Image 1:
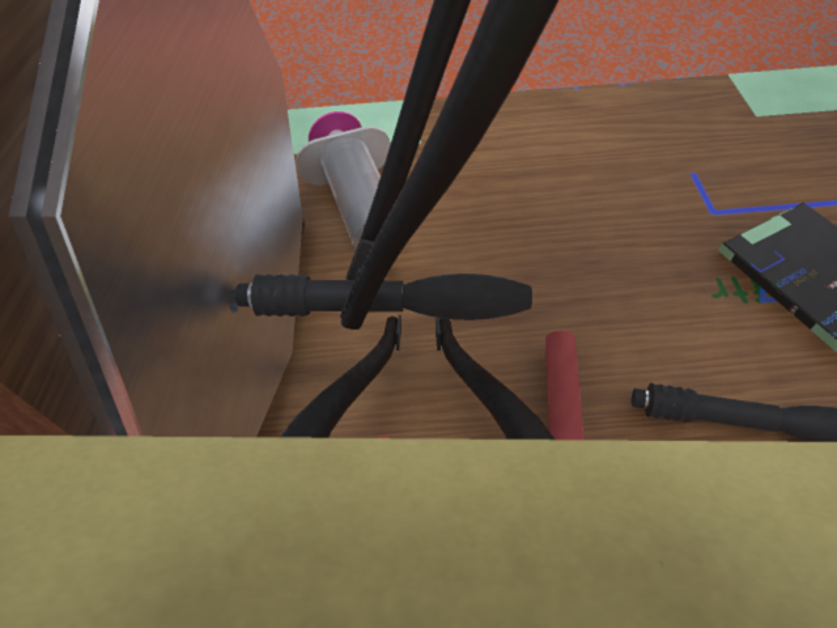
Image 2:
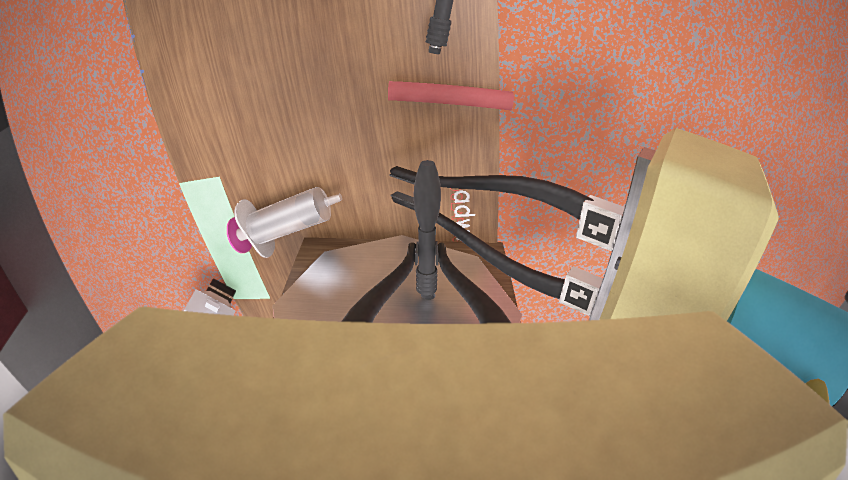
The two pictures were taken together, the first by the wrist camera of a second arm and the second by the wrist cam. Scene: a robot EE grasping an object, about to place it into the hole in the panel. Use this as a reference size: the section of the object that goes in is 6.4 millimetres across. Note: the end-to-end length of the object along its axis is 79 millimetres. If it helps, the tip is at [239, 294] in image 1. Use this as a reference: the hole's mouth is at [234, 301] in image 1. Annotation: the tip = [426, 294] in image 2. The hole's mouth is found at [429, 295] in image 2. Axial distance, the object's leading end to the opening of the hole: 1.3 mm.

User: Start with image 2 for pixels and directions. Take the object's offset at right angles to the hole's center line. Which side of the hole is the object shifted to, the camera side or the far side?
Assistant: The camera side, 0.9 mm.
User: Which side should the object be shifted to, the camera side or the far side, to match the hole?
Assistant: The far side, 0.9 mm.
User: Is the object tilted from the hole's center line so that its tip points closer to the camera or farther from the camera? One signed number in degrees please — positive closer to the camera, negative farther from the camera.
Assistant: +1.8
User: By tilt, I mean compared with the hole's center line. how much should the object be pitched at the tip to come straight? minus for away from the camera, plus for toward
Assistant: -1.8°
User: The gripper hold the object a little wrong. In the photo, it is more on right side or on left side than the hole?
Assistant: Left side
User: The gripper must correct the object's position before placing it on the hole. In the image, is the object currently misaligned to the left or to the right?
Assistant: To the left
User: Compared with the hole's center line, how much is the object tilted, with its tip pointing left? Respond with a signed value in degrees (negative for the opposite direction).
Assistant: -1.6
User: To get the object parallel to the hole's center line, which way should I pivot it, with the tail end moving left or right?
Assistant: Right
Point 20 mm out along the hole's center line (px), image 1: [306, 302]
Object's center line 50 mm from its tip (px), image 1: [423, 296]
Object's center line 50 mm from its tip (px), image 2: [427, 218]
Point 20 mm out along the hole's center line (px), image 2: [430, 268]
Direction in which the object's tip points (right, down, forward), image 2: [-0.01, 0.81, 0.58]
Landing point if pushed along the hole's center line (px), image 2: [426, 296]
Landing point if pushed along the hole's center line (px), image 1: [234, 294]
